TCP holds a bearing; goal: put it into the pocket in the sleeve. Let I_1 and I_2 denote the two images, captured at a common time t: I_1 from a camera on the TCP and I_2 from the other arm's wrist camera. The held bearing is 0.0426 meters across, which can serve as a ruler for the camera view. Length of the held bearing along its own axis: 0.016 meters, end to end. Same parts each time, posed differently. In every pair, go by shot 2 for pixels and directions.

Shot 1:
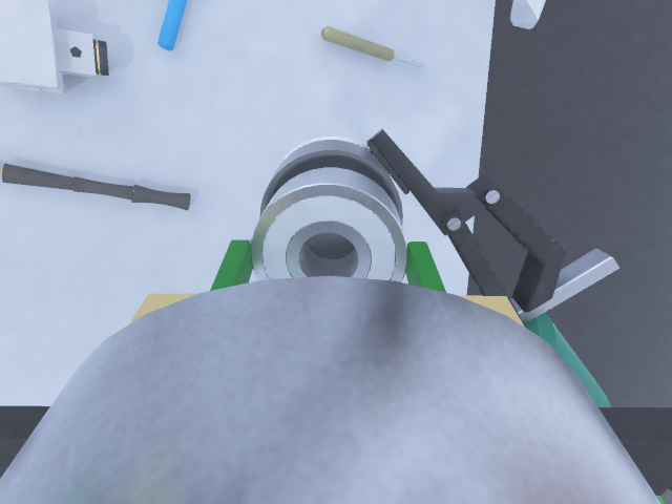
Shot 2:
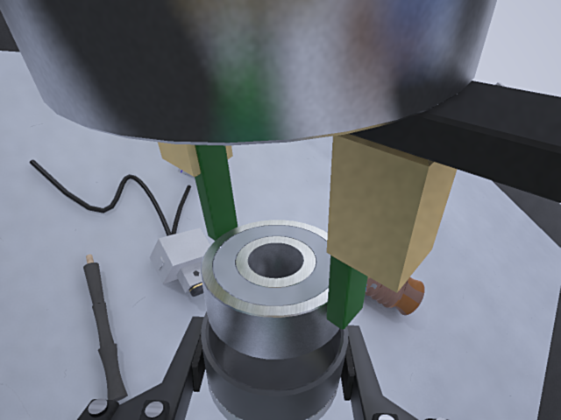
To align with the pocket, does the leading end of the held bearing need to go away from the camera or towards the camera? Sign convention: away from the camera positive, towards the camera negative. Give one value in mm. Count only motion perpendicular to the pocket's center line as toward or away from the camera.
-0.1

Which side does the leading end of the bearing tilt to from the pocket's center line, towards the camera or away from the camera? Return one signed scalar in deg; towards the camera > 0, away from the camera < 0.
2
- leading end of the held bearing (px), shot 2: (276, 299)

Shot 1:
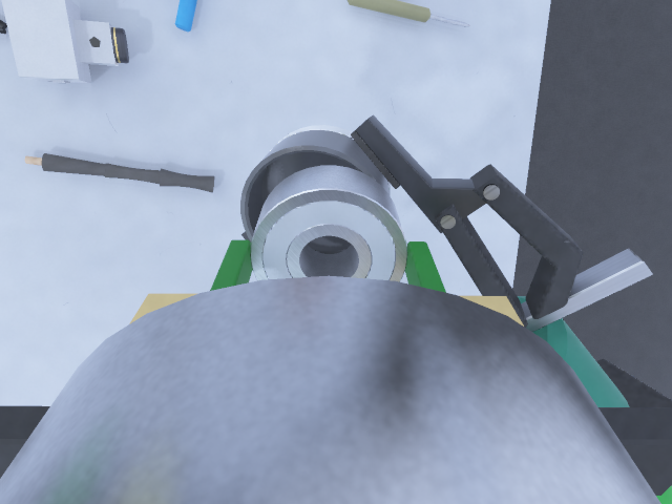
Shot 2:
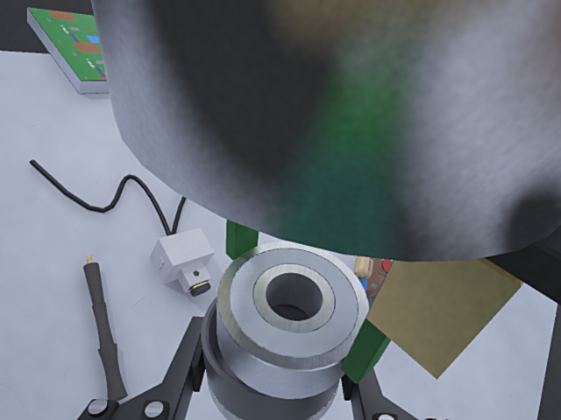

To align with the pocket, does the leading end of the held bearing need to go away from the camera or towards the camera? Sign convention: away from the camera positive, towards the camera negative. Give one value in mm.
4.8

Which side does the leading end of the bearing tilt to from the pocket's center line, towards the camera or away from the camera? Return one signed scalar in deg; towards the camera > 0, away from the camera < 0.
-6
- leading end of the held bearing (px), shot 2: (286, 326)
